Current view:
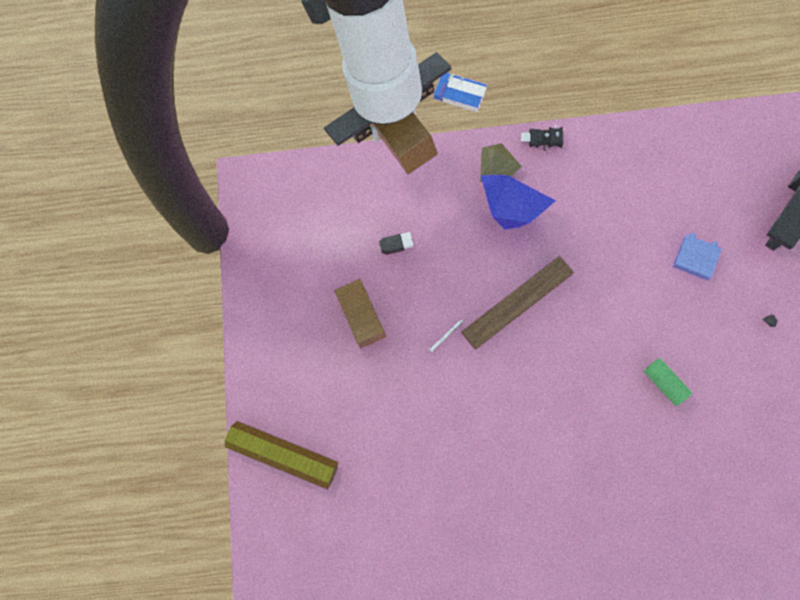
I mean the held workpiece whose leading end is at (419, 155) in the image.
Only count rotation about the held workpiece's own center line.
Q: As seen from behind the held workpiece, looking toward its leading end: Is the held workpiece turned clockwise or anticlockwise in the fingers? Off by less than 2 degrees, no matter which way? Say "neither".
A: Clockwise
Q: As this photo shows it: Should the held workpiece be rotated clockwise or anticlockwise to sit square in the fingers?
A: Clockwise
